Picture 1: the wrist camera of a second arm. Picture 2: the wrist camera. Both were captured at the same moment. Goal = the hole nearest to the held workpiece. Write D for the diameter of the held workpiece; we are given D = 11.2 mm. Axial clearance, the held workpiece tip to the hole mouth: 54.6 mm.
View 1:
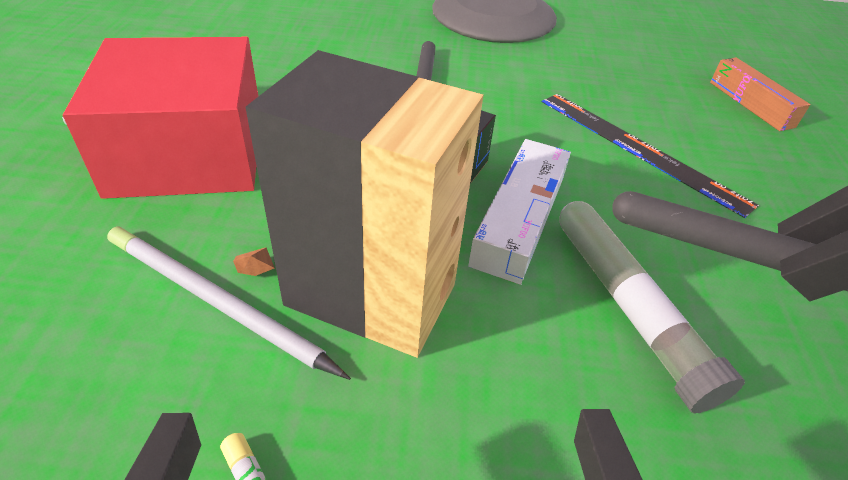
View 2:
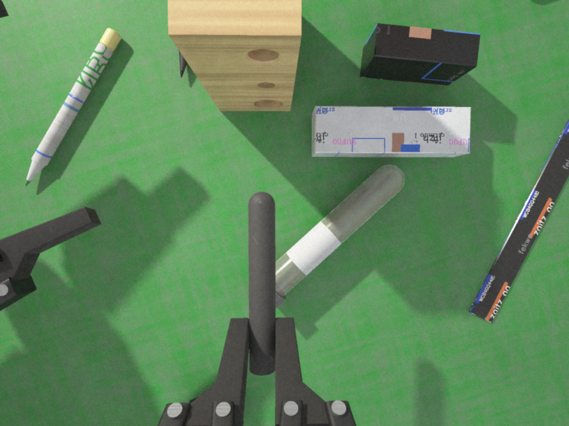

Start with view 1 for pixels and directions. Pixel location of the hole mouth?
(464,157)
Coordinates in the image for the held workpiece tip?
(613,202)
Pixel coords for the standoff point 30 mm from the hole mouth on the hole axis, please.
(544,180)
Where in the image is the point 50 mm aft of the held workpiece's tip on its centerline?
(769,249)
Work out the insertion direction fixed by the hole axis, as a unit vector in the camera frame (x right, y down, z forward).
[-0.92, -0.31, 0.24]
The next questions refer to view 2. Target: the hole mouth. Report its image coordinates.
(263,56)
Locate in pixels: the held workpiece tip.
(261,191)
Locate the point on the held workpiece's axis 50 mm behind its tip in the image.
(262,311)
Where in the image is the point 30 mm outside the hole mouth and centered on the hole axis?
(263,131)
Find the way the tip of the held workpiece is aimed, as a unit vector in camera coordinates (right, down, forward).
[0.00, -1.00, -0.05]
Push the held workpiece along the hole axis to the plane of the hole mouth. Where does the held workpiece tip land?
(260,56)
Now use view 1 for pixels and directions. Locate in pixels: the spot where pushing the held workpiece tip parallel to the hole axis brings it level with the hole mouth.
(463,158)
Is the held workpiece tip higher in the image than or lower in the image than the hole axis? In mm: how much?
Lower, 0.5 mm
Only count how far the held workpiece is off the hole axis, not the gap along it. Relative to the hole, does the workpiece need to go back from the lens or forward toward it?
Back from the lens, 0.9 mm.
